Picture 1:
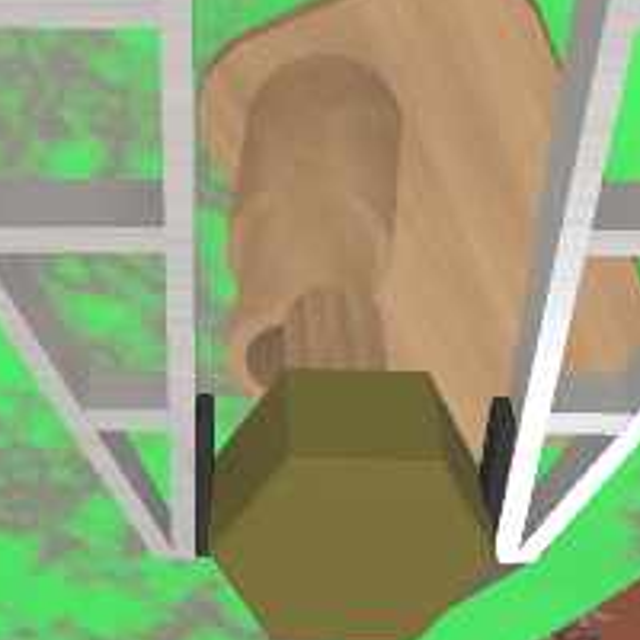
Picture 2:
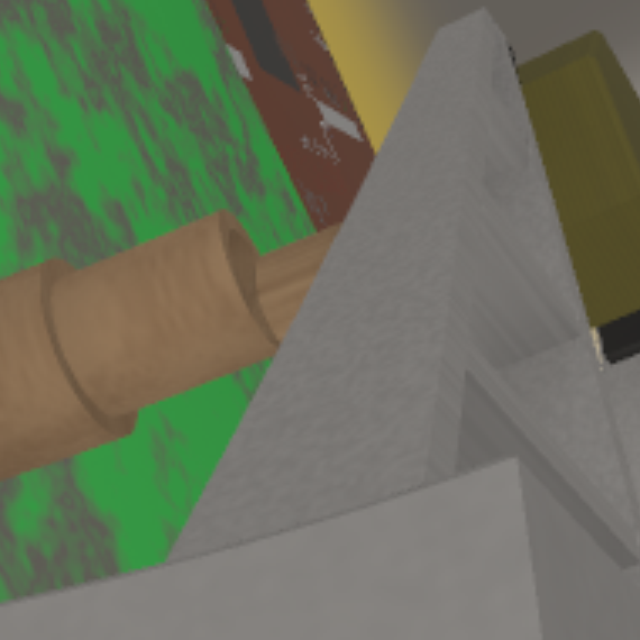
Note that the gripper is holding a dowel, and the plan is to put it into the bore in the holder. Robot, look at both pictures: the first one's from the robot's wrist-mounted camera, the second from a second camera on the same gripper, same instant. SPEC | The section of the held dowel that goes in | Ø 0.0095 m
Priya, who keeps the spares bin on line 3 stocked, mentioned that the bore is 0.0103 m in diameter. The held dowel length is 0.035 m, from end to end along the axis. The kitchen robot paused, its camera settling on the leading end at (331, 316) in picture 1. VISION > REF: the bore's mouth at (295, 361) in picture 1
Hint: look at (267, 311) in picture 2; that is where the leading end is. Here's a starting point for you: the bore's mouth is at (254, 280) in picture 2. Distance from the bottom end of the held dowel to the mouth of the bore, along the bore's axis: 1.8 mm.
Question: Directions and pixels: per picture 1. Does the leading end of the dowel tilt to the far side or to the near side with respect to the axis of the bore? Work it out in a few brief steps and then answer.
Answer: Leading end at (331, 316)
30 mm back along its center line: (350, 520)
If it were straight, that would be at (306, 558)
The difference has a component of 37.3 px to the near side
At about 7.68 px/mm, that's 37.3 / 7.68 = 4.9 mm
Its back end leans asin(4.9 / 30) = 9° that way, so its leading end points to the far side
=> far side
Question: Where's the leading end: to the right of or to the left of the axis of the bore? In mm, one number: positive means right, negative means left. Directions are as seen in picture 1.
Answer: 3.1
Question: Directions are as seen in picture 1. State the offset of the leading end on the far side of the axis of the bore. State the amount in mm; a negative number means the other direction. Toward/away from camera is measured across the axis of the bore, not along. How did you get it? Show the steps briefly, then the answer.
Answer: Picture 1: leading end at (331, 316), bore at (295, 361)
Picture 2: leading end at (267, 311), bore at (254, 280)
Let g be the gap along the axis, d the offset away from picture 1's camera, and s the offset to the right in picture 1
s ≈ 3.1 mm
In picture 1 it looks -4.7 mm out along the axis: 0.69 g + 0.72 d - 0.01 s = -4.7
In picture 2 it looks -0.1 mm out along the axis: 0.98 g + 0.17 d - 0.14 s = -0.1
Solving: g = 1.8 mm, d = -8.2 mm
=> -8.2
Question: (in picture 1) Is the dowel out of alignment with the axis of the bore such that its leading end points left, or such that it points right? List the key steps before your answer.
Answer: Leading end at (331, 316)
30 mm back along its center line: (350, 520)
If it were straight, that would be at (306, 558)
The difference has a component of 37.8 px right
At about 12.15 px/mm, that's 37.8 / 12.15 = 3.1 mm
Its back end leans asin(3.1 / 30) = 6° that way, so its leading end points left
=> left
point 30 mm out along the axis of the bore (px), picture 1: (266, 595)
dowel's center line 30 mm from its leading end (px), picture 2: (592, 176)
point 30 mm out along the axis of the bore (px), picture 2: (556, 142)
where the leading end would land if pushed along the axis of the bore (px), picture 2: (249, 319)
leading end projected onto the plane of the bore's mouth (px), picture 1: (332, 304)
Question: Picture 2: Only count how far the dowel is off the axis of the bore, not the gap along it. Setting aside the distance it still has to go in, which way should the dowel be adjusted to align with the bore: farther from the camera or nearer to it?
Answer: Farther
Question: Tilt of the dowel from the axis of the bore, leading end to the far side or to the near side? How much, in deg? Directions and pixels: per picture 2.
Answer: far side, 11°
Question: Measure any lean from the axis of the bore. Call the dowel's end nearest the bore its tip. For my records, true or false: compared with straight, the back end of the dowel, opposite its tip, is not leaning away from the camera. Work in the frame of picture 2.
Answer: True
